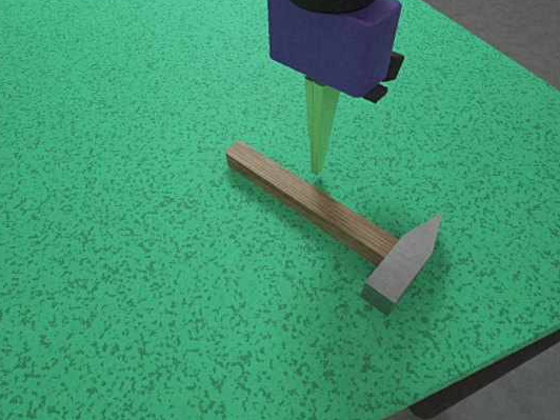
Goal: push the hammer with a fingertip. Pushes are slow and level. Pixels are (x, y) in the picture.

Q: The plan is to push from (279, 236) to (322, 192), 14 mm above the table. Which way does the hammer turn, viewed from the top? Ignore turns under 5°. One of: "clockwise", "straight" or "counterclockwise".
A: clockwise
